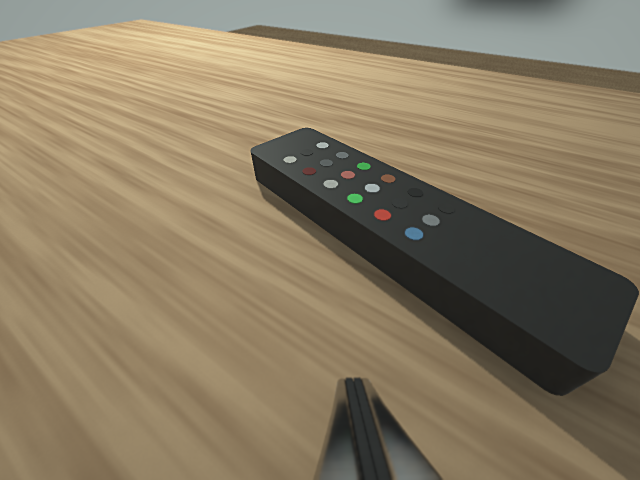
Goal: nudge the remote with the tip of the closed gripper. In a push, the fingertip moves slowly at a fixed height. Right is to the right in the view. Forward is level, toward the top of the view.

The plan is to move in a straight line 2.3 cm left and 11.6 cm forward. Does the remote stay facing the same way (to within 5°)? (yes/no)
no

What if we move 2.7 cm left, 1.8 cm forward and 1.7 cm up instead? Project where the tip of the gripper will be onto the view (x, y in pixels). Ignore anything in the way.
(263, 302)
